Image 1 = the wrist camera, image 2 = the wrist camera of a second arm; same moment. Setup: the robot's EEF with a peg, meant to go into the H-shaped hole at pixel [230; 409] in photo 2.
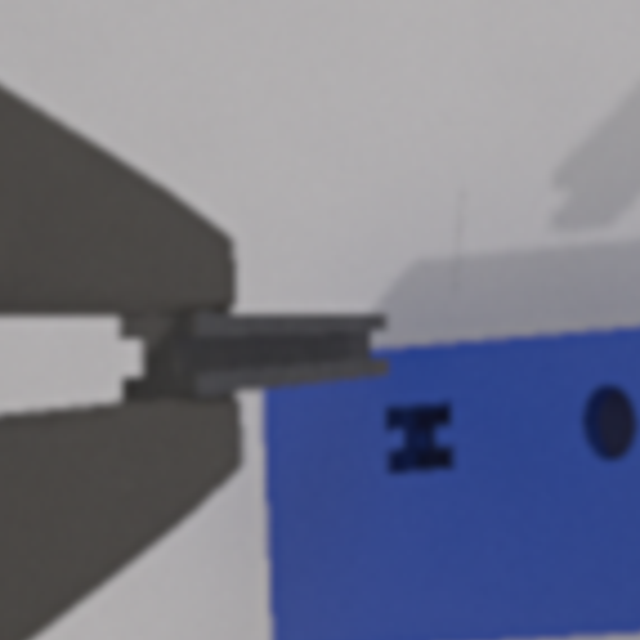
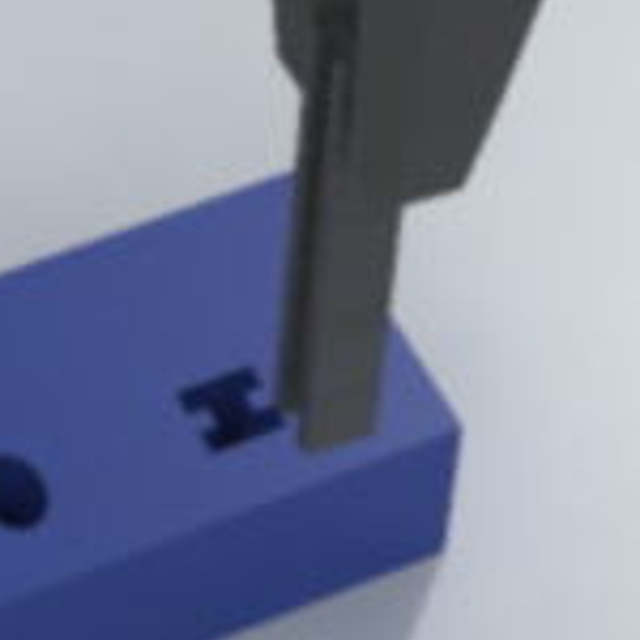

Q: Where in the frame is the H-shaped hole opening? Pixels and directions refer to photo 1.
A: [419, 437]
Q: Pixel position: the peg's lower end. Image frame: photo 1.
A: [359, 345]
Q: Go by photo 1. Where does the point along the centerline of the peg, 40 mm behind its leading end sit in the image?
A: [205, 354]
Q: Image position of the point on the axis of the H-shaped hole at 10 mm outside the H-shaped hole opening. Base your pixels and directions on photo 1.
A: [397, 436]
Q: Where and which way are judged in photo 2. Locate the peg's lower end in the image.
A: [323, 419]
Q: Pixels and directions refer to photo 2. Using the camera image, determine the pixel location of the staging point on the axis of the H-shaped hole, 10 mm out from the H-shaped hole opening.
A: [234, 348]
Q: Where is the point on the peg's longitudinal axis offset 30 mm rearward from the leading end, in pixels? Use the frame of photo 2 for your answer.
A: [347, 194]
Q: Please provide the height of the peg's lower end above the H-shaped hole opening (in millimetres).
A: 9.6 mm
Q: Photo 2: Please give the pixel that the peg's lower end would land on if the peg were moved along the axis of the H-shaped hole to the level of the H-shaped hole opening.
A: [318, 477]
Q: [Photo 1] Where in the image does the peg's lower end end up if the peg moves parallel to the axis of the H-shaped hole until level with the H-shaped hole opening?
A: [382, 351]
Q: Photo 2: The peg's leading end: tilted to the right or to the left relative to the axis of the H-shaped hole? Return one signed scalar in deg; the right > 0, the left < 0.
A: -1
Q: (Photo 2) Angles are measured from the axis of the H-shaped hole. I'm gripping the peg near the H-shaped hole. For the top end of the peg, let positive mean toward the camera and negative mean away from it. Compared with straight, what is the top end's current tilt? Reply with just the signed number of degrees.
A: -6
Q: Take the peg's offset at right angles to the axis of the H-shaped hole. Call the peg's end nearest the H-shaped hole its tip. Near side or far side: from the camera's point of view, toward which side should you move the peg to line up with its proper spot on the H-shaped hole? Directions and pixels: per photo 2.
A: Far side
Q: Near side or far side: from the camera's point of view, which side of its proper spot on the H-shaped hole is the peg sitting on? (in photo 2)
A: Near side
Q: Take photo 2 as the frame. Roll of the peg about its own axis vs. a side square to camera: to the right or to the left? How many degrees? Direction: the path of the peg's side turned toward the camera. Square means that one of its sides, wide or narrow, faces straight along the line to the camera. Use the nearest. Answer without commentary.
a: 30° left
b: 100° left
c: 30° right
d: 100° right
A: c
